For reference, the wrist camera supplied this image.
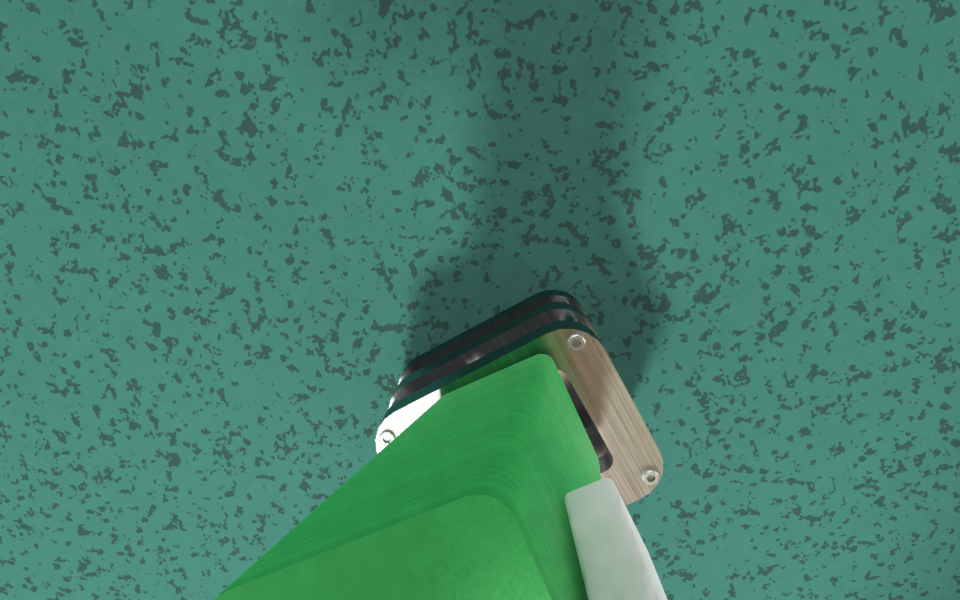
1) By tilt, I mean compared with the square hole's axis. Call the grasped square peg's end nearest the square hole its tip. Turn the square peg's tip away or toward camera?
toward

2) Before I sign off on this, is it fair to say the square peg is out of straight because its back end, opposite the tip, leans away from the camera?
No

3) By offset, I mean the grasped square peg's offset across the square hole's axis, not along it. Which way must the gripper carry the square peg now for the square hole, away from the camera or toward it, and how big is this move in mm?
Away from the camera, 6.1 mm.

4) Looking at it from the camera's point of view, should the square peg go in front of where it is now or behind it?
behind

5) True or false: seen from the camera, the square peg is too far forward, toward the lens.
True

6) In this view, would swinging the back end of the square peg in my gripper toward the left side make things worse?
Yes

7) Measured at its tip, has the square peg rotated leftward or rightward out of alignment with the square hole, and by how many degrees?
Rightward, 7°

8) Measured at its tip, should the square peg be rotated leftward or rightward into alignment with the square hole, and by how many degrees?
Leftward, 7°

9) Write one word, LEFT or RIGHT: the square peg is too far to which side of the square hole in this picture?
LEFT

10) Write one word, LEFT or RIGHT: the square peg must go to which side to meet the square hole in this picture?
RIGHT

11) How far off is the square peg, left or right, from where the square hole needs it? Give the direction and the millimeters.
4.3 mm left

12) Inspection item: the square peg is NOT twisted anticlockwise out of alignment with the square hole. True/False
True

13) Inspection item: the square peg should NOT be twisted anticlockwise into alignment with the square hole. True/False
False
